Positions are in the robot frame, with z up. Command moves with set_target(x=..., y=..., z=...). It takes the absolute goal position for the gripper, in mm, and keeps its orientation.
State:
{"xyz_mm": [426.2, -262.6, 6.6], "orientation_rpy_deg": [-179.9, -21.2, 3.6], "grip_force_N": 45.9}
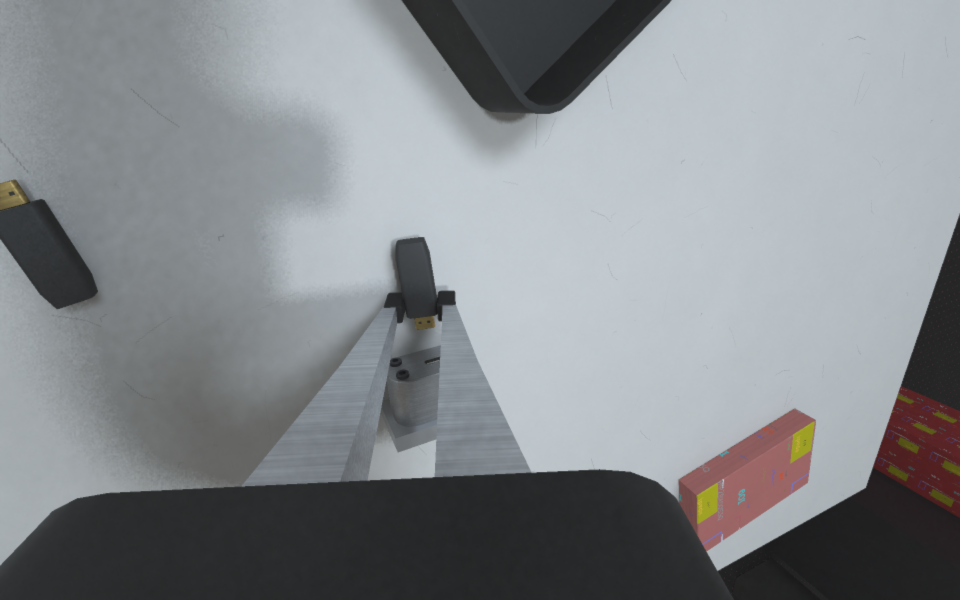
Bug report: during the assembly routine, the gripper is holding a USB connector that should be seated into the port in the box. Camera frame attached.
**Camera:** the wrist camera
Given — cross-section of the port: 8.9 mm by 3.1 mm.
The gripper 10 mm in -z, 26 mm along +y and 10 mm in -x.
set_target(x=416.2, y=-236.6, z=-3.4)
